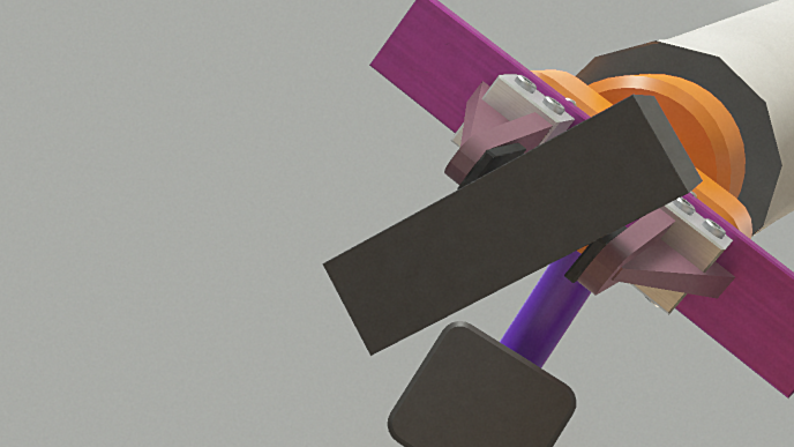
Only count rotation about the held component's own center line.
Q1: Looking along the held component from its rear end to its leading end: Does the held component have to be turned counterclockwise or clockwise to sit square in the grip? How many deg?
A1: 23 degrees clockwise
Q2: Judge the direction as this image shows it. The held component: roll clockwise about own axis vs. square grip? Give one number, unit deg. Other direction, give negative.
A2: +23
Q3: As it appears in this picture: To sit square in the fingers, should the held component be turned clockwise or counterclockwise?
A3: counterclockwise
